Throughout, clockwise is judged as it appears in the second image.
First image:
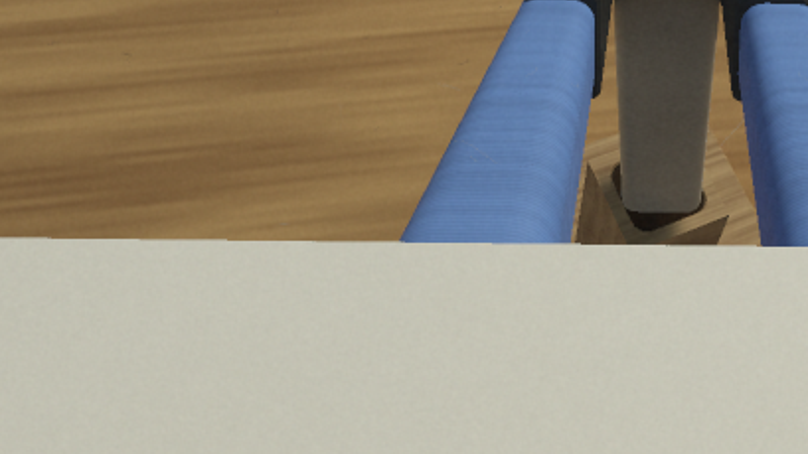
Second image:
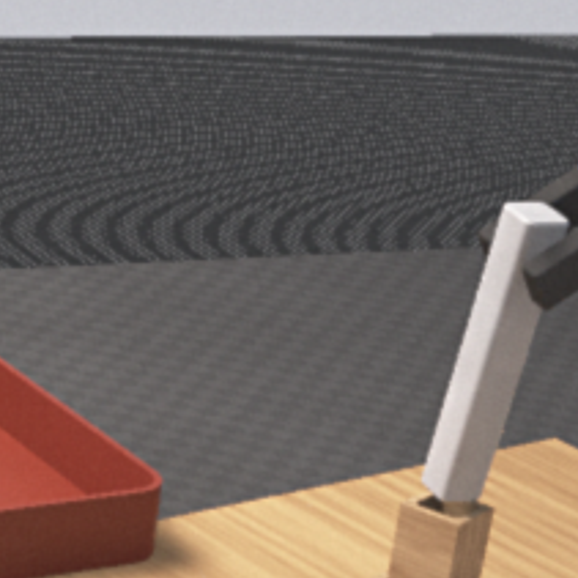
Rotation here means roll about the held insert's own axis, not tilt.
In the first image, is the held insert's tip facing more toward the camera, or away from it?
Away
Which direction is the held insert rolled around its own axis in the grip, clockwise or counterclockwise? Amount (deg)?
0°
